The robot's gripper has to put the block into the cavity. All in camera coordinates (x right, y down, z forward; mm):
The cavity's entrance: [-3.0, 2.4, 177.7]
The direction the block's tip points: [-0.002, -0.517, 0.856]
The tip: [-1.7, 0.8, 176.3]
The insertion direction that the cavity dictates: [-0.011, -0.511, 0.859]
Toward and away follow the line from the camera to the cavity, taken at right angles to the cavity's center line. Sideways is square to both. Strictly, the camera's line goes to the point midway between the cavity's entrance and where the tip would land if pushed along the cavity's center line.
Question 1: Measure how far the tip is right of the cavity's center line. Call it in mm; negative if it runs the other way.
1
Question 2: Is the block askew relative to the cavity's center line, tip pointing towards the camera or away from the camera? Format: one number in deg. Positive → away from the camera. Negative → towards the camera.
0
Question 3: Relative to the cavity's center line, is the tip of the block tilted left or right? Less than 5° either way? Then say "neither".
neither
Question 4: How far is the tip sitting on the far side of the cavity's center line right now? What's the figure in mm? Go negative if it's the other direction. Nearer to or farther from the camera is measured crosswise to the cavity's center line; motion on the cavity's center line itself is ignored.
-2
